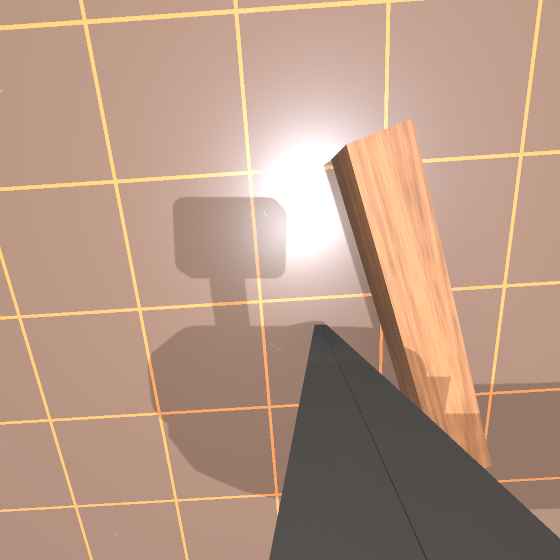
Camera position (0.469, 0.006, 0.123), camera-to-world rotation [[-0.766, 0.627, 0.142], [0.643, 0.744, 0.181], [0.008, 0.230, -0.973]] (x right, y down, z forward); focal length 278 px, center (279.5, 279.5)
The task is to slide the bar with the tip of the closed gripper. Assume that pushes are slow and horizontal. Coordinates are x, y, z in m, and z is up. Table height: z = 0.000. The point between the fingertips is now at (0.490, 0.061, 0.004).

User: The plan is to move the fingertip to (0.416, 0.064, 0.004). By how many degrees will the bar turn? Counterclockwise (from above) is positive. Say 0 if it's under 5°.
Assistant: -32

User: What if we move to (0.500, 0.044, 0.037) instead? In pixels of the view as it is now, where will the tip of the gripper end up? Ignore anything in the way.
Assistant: (277, 359)
